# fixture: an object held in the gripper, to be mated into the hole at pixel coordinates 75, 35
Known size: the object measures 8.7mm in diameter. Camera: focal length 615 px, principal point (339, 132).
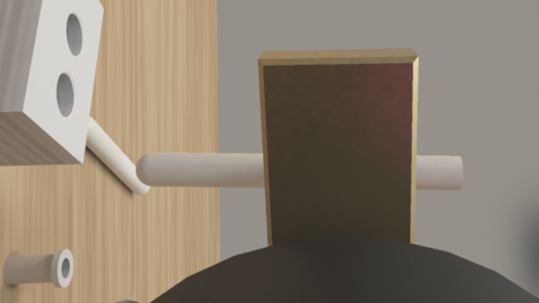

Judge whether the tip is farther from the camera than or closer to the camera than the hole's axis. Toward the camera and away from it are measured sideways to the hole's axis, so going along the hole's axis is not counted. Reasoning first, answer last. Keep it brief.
Tip at (136, 169), hole at (75, 35)
Gap along the axis ≈ 6.4 mm
Pushed straight in, it lands at (111, 169)
Its miss has a component of 29.6 px farther from the camera
Scale that way ≈ 1.58 px/mm
Offset = 29.6 / 1.58 = 18.7 mm
Final answer: Farther

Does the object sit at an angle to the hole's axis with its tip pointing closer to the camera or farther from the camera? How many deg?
Farther, 2 degrees

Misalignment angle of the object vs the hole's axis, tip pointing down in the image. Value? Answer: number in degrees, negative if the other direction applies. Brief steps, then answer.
Tip at (136, 169)
50 mm back along its center line: (333, 171)
If it were straight, that would be at (333, 164)
The difference has a component of 6.7 px down in the image
At about 3.91 px/mm, that's 6.7 / 3.91 = 1.7 mm
Its back end leans asin(1.7 / 50) = 2° that way, so its tip points up in the image
Final answer: -2

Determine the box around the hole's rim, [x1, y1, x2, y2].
[66, 13, 84, 56]

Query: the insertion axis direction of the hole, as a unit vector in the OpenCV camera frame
[-1.00, 0.02, -0.02]

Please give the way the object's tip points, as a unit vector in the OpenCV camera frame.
[-1.00, -0.01, 0.00]

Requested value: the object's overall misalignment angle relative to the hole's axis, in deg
3 degrees
